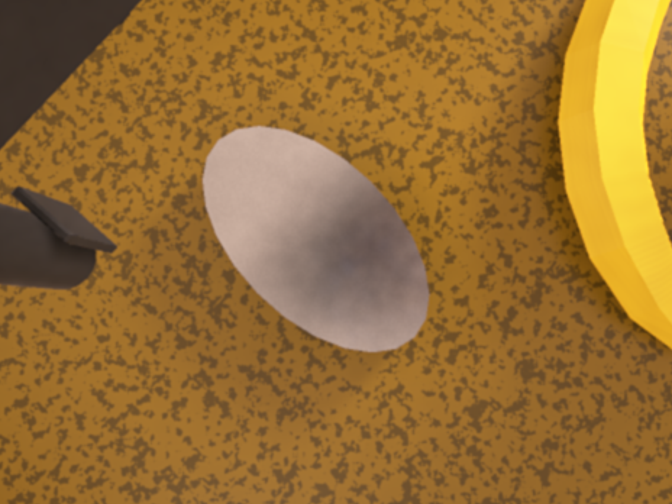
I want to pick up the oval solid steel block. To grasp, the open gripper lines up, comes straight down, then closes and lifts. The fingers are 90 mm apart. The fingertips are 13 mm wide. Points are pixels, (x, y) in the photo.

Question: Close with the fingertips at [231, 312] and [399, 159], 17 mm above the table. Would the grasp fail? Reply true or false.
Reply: false
